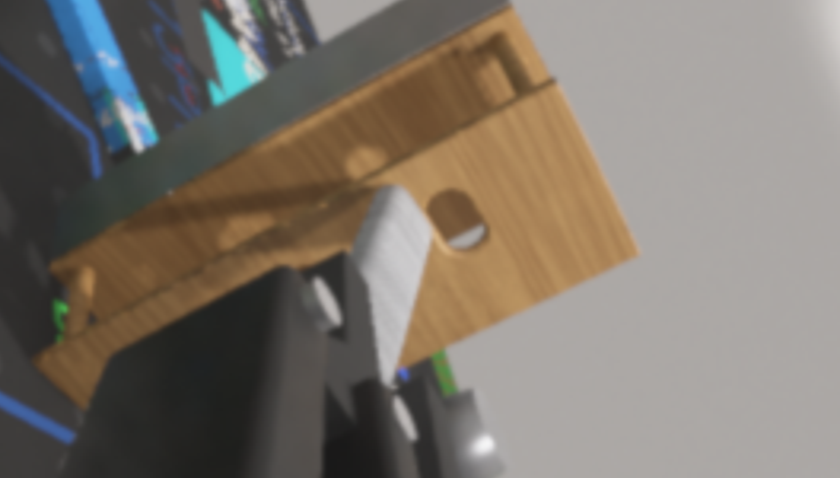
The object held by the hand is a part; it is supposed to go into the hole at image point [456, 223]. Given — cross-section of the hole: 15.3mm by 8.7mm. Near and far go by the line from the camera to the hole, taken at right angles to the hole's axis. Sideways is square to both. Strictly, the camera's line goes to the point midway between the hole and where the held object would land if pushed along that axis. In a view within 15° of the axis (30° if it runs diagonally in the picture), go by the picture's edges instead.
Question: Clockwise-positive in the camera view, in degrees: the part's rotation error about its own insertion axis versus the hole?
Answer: -6.0°

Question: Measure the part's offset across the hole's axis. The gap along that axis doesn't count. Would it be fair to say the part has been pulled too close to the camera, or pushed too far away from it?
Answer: pulled

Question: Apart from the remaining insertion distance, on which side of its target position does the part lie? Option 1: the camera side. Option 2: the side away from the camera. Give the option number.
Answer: 1

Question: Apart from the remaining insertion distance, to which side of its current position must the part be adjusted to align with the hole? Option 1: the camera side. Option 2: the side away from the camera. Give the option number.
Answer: 2

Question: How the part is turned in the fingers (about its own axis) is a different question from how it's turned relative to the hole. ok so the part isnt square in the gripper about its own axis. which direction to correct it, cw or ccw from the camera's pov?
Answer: cw

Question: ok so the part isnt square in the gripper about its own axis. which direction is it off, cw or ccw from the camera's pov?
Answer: ccw

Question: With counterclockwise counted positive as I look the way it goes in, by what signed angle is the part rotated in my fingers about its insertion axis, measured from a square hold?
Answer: 7.1°

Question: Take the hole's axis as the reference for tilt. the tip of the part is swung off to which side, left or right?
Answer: right

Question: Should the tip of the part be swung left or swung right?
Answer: It should be swung left.

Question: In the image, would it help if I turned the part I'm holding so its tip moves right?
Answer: No

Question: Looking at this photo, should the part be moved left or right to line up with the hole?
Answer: It should be moved right.

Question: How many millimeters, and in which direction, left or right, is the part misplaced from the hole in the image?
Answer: 9 mm, left

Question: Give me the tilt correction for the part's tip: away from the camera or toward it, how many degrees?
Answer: Toward the camera, 19.0°

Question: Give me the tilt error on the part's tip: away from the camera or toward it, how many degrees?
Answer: Away from the camera, 19.0°

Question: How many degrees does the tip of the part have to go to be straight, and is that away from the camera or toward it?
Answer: 19.0°, toward the camera
